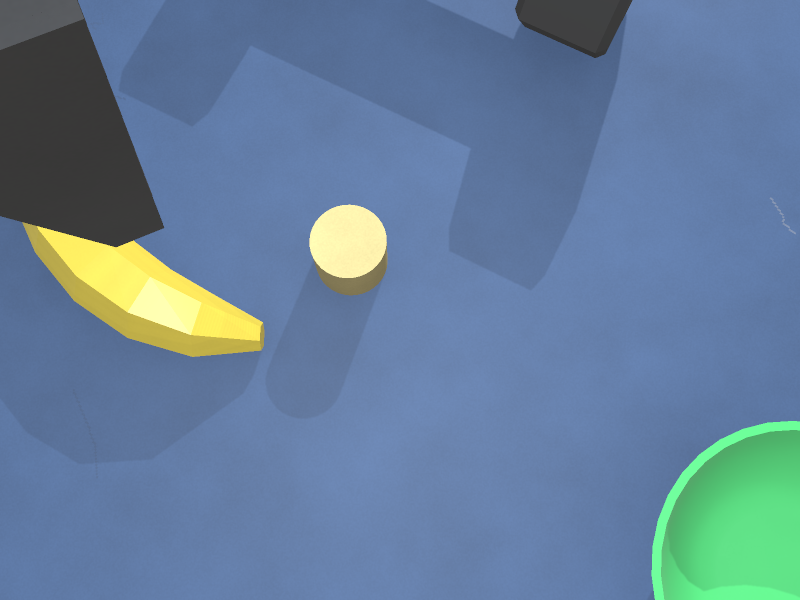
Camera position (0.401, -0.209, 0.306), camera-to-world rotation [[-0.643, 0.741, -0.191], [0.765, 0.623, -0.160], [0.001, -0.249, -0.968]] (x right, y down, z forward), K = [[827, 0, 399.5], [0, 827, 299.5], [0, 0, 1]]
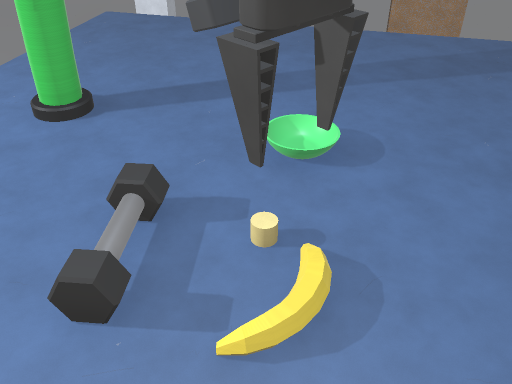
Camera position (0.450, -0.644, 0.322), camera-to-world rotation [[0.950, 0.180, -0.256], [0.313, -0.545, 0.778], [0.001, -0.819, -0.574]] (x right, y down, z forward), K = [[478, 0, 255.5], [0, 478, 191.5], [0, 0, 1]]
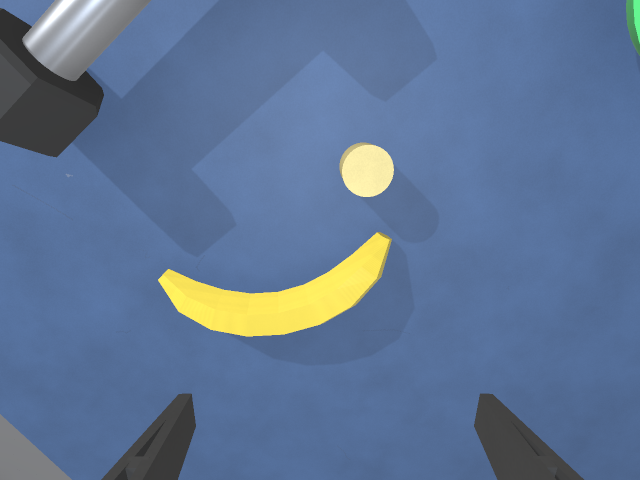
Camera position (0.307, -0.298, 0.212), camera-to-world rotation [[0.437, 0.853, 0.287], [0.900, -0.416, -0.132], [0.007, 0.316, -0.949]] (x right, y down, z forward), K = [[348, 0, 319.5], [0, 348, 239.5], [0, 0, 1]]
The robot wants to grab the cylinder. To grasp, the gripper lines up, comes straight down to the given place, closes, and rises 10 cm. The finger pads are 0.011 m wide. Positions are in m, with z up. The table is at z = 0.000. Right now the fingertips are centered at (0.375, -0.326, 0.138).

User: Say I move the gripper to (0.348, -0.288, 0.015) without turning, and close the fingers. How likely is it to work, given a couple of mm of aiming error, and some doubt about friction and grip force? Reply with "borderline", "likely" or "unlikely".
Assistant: likely

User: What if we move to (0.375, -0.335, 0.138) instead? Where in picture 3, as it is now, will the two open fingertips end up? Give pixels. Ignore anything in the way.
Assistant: (164, 422) and (443, 422)

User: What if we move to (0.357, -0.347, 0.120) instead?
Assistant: (121, 348) and (366, 348)

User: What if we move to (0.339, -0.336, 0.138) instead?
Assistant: (75, 320) and (388, 320)

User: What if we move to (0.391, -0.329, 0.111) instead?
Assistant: (236, 388) and (450, 388)

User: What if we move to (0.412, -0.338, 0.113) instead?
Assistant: (240, 440) and (444, 440)
